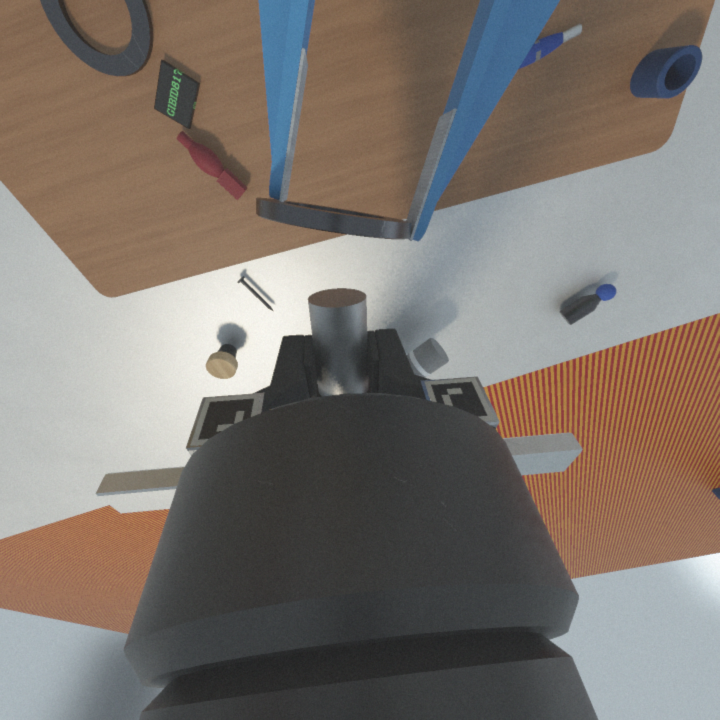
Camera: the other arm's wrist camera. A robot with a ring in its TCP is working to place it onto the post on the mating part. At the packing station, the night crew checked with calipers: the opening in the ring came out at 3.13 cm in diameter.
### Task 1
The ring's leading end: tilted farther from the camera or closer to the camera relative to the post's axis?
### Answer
Closer

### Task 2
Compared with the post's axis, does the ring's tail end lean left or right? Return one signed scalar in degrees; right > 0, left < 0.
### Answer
11

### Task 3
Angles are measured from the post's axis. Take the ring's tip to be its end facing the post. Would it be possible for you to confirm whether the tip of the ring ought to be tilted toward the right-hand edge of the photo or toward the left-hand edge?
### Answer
It ought to be tilted toward the right-hand edge.

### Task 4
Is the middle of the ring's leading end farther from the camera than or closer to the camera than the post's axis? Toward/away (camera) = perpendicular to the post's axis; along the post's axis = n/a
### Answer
Farther
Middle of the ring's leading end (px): (334, 225)
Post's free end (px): (337, 297)
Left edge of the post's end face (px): (307, 298)
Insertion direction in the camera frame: [0.03, 0.87, 0.50]
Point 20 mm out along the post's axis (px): (332, 234)
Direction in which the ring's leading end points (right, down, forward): [-0.15, 0.89, 0.44]
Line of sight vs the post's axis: 71°
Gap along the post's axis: 22.3 mm
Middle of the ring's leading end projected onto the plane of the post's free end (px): (339, 294)
